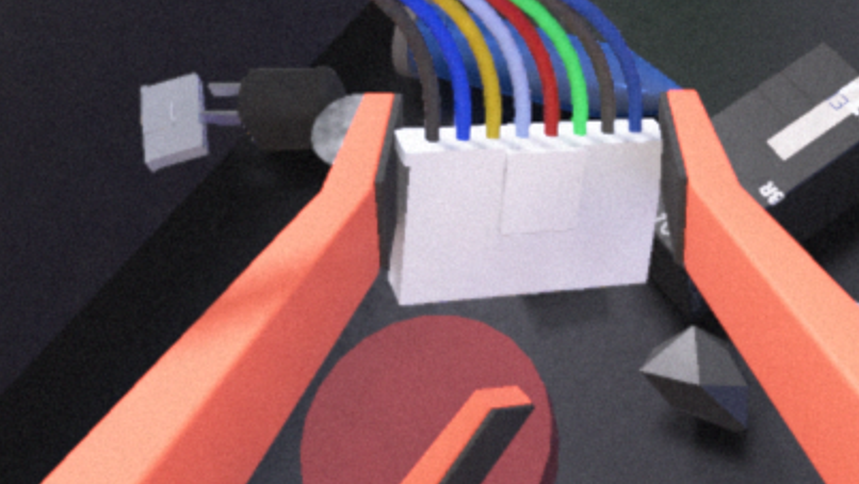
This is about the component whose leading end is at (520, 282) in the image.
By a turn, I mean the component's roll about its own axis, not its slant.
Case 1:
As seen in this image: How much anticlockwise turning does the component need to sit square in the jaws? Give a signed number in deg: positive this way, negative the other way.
-18
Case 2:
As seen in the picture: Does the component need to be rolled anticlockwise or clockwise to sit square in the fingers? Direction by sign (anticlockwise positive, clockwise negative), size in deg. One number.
-18
